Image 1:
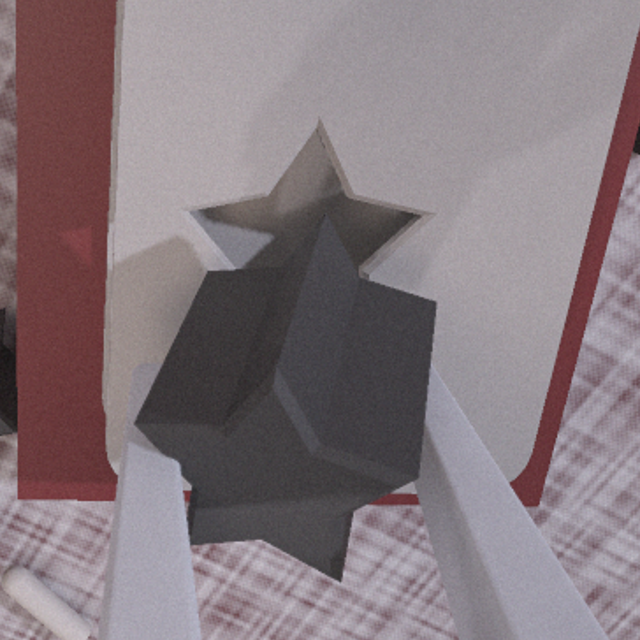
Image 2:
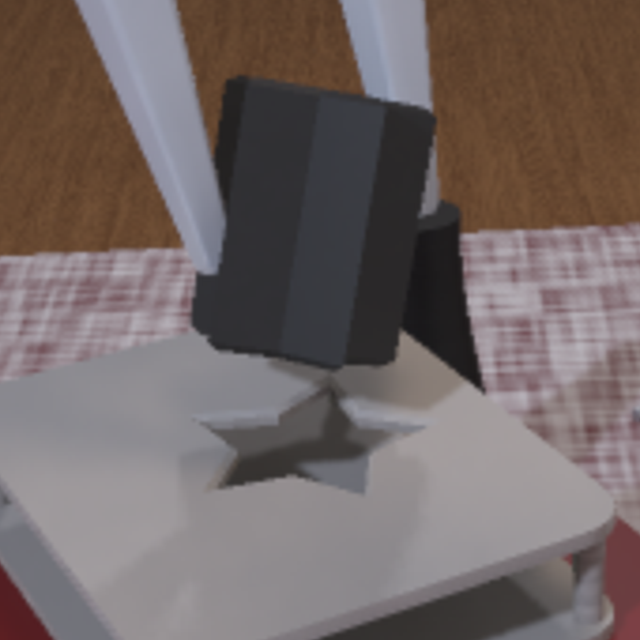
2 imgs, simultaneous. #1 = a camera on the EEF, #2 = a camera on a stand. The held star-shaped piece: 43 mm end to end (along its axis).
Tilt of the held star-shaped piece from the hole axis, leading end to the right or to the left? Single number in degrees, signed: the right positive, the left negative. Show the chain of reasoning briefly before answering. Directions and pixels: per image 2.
Leading end at [286, 353]
30 mm back along its center line: [315, 170]
If it were straight, that would be at [271, 181]
The difference has a component of 45.4 px to the right
At about 6.27 px/mm, that's 45.4 / 6.27 = 7.2 mm
Its rear end leans asin(7.2 / 30) = 14° that way, so its leading end points to the left
Answer: -14
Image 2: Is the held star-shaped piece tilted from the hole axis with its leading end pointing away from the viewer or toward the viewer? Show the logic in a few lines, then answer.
If it were straight, the held star-shaped piece would be seen about 64° from end-on
It's seen about 83° from end-on
Its rear end leans 83 - 64 = 19° away from the viewer, so its leading end points toward the viewer
Answer: toward
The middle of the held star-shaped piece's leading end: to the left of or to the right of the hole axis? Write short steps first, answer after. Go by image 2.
Leading end at [286, 353], hole at [306, 437]
Gap along the axis ≈ 13.1 mm
Pushed straight in, it lands at [292, 423]
Its miss has a component of 13.1 px to the left
Scale that way ≈ 5.98 px/mm
Offset = 13.1 / 5.98 = 2.2 mm
Answer: left
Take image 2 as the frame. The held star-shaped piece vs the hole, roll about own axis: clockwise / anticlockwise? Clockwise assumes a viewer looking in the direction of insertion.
anticlockwise
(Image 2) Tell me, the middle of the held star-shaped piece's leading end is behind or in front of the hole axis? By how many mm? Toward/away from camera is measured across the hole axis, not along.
behind, 5.5 mm
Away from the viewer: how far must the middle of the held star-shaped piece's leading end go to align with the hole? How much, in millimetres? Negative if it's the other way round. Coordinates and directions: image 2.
-5.5
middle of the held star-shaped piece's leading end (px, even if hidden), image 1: [315, 312]
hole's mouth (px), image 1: [302, 251]
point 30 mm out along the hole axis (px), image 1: [350, 318]
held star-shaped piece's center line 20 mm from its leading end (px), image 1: [294, 384]
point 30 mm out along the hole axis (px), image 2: [292, 271]
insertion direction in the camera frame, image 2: [0.05, 0.84, 0.53]
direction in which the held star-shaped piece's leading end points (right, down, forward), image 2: [-0.17, 0.96, 0.21]
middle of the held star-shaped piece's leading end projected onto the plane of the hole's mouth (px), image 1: [297, 284]
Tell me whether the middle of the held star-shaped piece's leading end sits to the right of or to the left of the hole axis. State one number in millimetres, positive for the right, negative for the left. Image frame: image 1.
-0.3
